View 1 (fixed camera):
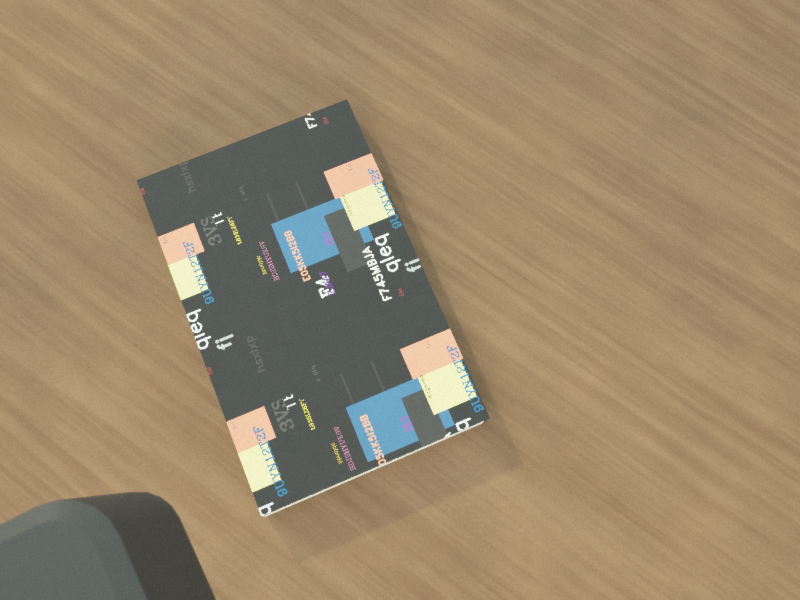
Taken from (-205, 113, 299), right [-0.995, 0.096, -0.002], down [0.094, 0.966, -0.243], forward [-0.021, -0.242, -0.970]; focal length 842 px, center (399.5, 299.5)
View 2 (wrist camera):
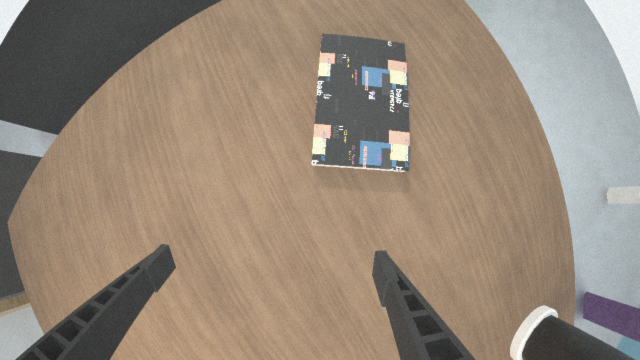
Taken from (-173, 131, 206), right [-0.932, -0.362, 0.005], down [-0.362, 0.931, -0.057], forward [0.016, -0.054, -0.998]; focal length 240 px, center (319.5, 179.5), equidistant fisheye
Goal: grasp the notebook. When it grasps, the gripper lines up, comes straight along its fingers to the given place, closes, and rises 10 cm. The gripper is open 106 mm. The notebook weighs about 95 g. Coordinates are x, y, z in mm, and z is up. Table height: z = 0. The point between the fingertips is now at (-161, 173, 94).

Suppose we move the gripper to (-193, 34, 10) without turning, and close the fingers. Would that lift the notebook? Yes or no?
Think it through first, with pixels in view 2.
Open fingertips: (320, 97) and (432, 102)
Their height above the table: 10 mm
Way in: a finger hits the notebook at (315, 105).
Answer: No

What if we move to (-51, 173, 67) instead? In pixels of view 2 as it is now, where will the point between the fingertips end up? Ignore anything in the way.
(139, 184)

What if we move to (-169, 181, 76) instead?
(279, 273)

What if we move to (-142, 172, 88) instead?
(234, 246)

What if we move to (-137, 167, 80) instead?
(233, 230)

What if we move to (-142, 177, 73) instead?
(240, 247)

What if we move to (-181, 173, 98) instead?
(302, 283)

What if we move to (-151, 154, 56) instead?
(273, 215)

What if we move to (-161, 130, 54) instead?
(301, 185)
